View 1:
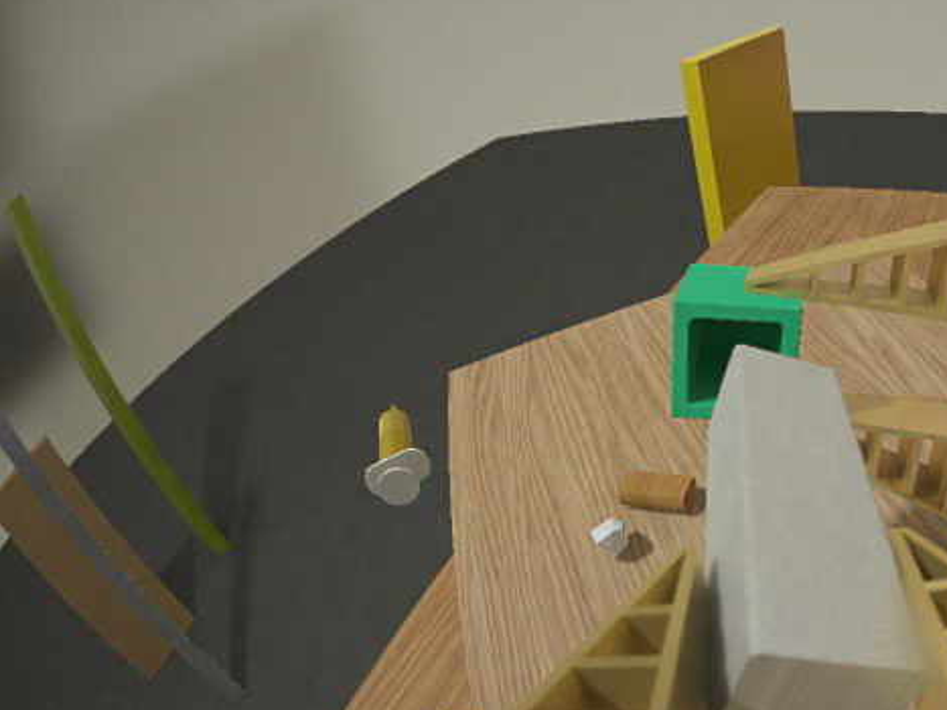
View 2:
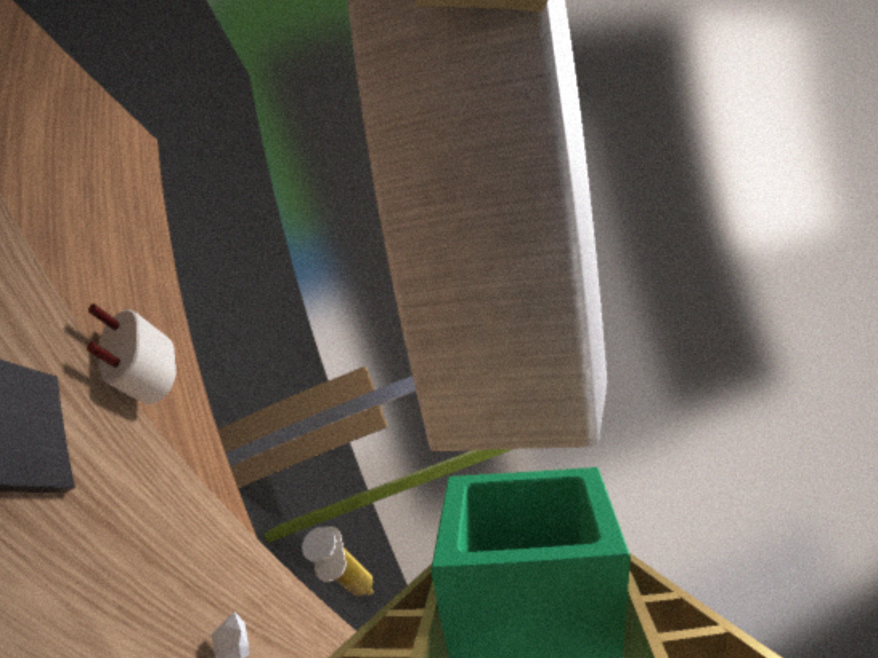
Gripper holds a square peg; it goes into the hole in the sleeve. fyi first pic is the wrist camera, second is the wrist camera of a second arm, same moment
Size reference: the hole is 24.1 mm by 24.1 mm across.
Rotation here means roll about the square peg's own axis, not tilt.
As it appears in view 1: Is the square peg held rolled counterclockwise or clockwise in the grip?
Clockwise
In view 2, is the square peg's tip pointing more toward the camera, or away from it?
Away
